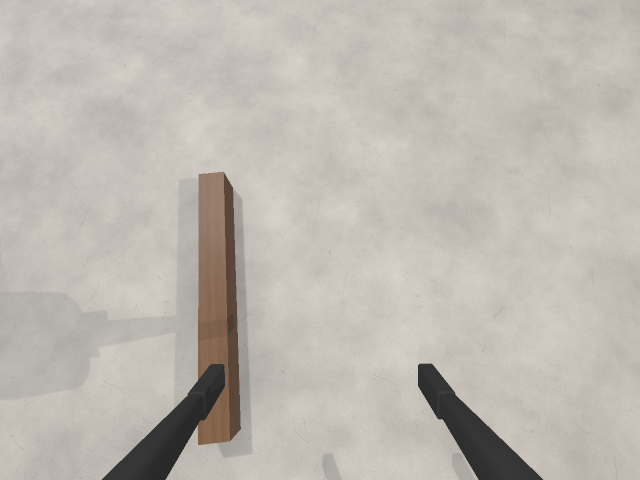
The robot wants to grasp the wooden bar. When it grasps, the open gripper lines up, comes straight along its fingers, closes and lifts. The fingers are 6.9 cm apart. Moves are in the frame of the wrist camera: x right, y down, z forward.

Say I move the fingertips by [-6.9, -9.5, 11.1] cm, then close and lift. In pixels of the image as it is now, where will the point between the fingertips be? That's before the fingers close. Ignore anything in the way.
[222, 173]

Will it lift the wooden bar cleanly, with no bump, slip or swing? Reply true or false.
false
